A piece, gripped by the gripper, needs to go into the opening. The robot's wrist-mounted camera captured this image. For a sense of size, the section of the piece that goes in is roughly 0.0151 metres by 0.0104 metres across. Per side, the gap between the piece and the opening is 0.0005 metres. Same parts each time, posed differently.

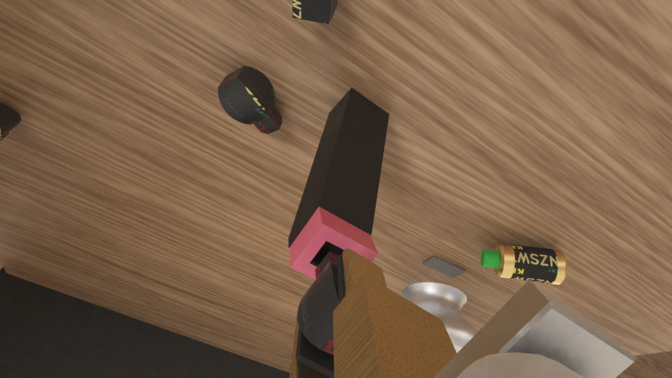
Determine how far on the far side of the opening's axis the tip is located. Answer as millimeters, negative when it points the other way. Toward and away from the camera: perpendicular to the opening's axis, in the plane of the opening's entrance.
0.0
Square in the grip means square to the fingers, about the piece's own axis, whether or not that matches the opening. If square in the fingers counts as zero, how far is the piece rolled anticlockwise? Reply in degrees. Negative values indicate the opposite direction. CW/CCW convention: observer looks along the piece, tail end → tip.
0.0
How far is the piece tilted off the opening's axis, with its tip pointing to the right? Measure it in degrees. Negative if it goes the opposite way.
0.0
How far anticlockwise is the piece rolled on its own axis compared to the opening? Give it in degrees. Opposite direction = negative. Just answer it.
0.0
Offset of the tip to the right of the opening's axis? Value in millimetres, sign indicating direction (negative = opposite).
0.0
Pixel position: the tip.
(335, 262)
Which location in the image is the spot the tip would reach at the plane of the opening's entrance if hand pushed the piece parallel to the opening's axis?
(334, 260)

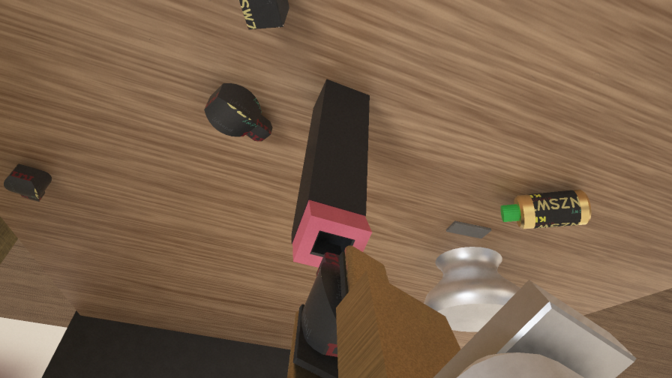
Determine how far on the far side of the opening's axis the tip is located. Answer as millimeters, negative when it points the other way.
+0.1
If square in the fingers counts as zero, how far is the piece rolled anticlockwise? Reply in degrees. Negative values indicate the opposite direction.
+13.7
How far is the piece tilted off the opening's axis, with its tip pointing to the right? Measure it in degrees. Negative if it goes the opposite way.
-0.1
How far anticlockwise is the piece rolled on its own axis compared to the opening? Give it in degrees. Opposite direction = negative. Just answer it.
0.0
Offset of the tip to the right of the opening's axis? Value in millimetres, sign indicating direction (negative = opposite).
-0.1
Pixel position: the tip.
(335, 261)
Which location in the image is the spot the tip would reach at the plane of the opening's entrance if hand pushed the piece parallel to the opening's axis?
(332, 247)

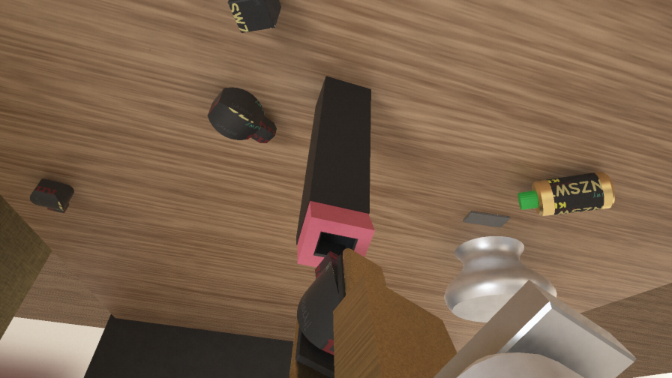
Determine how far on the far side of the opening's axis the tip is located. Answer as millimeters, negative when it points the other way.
+1.1
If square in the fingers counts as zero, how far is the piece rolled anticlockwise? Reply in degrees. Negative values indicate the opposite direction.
-2.1
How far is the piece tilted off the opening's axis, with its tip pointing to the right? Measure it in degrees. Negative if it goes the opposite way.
-2.0
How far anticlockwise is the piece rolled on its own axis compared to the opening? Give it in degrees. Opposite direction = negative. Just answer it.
-20.2
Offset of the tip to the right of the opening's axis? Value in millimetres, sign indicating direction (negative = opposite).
-1.4
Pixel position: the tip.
(335, 262)
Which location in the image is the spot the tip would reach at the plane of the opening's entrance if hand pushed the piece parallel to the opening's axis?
(332, 249)

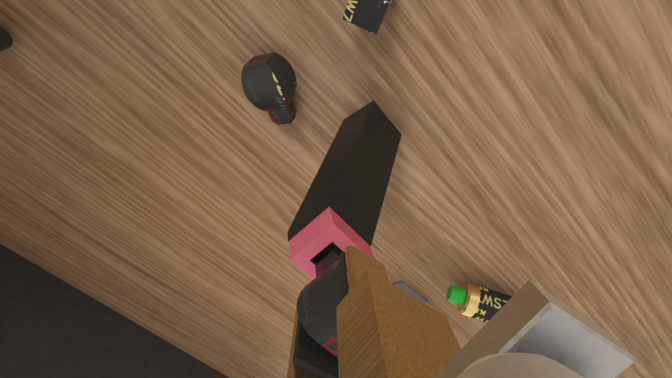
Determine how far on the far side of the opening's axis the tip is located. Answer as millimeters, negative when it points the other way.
-0.1
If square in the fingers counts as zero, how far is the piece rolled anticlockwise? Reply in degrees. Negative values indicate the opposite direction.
-14.3
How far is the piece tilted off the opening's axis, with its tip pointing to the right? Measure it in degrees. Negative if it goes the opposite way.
+0.1
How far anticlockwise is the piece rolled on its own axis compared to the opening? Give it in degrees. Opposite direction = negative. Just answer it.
0.0
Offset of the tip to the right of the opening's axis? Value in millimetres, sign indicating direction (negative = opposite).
0.0
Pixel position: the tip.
(334, 263)
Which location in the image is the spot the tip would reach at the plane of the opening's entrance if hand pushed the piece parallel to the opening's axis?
(334, 263)

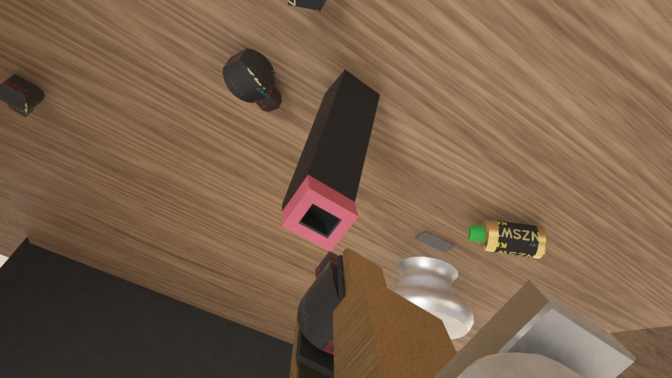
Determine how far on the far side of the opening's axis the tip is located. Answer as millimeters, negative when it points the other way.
+3.6
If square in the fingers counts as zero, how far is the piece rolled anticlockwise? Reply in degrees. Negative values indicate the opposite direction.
0.0
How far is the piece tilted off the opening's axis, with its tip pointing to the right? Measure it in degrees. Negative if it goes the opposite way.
-2.2
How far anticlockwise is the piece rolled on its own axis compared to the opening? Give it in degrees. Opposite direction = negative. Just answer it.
0.0
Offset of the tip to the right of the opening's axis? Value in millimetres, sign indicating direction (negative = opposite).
+4.4
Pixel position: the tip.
(335, 262)
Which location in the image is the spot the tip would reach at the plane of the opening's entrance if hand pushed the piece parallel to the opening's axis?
(329, 226)

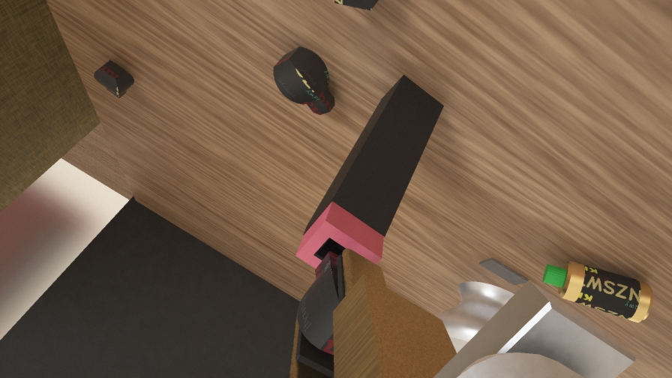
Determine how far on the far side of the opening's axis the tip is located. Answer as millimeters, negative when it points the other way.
-0.2
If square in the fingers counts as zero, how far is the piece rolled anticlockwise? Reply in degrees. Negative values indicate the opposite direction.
0.0
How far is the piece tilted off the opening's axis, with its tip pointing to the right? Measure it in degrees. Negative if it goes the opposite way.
-15.8
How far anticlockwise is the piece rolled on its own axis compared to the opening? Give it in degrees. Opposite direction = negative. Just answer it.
0.0
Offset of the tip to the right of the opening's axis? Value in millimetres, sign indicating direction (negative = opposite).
-0.4
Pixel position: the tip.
(335, 262)
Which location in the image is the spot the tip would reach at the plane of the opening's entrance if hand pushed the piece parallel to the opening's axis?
(336, 256)
